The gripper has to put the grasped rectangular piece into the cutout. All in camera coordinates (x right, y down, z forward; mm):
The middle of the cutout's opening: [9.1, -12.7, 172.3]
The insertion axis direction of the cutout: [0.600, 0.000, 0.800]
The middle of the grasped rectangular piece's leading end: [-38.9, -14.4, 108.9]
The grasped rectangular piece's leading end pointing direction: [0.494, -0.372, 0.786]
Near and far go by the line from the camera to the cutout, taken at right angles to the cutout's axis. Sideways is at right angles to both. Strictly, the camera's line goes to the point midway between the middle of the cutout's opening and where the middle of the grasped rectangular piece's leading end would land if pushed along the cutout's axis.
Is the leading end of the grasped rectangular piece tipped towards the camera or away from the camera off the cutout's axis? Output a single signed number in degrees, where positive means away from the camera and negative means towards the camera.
8
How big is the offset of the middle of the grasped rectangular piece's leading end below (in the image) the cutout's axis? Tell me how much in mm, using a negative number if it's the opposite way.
-1.7
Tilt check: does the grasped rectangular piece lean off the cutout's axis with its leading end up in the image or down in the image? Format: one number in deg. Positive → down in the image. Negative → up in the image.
-21
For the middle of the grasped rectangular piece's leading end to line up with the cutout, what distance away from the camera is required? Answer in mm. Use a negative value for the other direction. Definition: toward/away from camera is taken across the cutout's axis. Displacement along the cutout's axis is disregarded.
-0.5
